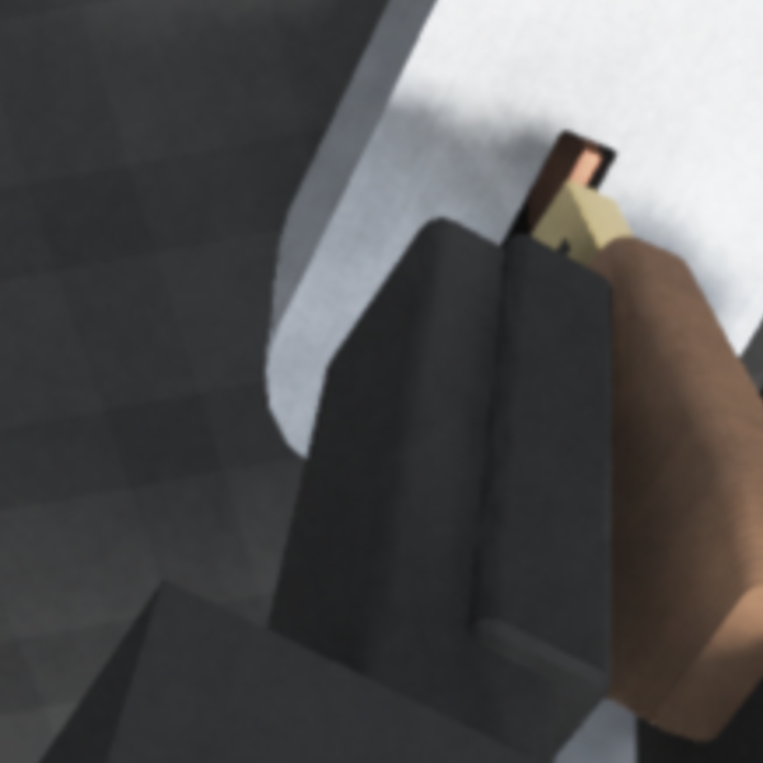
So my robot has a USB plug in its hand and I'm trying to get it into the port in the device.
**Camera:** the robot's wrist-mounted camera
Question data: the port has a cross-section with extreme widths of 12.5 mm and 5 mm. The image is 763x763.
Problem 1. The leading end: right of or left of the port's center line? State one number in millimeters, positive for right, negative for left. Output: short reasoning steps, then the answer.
Leading end at (550, 251), port at (556, 204)
Gap along the axis ≈ 7.7 mm
Pushed straight in, it lands at (544, 202)
Its miss has a component of 11.7 px left
Scale that way ≈ 12.79 px/mm
Offset = 11.7 / 12.79 = 0.9 mm
Final answer: -0.9
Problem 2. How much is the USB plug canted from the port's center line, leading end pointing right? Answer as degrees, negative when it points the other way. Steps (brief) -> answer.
Leading end at (550, 251)
30 mm back along its center line: (659, 498)
If it were straight, that would be at (580, 495)
The difference has a component of 78.3 px right
At about 16.03 px/mm, that's 78.3 / 16.03 = 4.9 mm
Its back end leans asin(4.9 / 30) = 9° that way, so its leading end points left
Final answer: -9
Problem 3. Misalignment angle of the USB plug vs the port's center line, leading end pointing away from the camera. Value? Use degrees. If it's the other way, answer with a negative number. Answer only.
-3
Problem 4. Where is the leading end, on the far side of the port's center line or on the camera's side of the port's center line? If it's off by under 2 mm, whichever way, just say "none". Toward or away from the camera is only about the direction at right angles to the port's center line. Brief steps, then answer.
Leading end at (550, 251), port at (556, 204)
Gap along the axis ≈ 7.7 mm
Pushed straight in, it lands at (544, 202)
Its miss has a component of 3.4 px towards the camera
Scale that way ≈ 11.16 px/mm
Offset = 3.4 / 11.16 = 0.3 mm
Final answer: none
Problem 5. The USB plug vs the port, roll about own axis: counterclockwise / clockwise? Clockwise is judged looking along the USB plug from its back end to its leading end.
Clockwise
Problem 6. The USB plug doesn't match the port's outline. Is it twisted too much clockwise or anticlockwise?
clockwise
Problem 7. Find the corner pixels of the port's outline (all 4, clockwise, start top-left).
(562, 127), (620, 150), (550, 278), (493, 256)
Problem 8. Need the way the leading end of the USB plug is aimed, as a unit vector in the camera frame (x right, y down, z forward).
[-0.24, -0.48, 0.85]
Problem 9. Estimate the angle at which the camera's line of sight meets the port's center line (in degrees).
29 degrees
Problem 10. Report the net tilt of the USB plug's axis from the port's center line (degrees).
10 degrees
